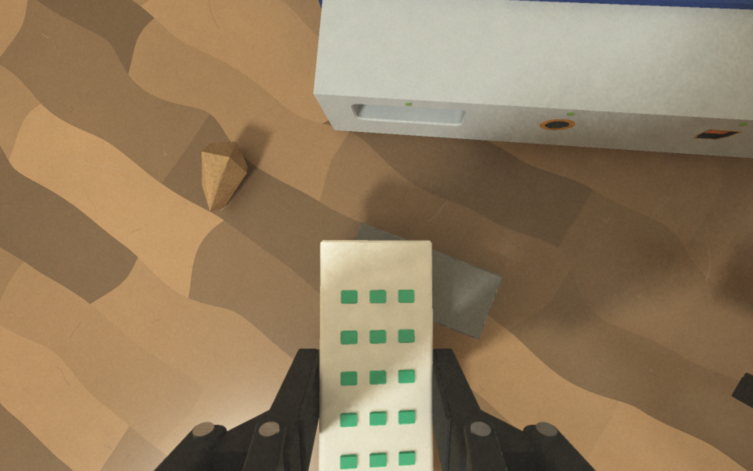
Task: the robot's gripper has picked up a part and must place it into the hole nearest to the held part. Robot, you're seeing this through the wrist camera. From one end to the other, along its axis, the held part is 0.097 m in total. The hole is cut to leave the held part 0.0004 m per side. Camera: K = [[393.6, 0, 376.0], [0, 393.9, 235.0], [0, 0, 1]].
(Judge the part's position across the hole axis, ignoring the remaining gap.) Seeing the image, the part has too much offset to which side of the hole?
The left

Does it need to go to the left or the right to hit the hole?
right

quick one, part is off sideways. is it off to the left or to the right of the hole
to the left

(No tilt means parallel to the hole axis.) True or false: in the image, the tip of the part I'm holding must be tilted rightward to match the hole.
True

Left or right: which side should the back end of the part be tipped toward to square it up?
Left

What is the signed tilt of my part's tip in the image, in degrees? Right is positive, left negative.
-5°
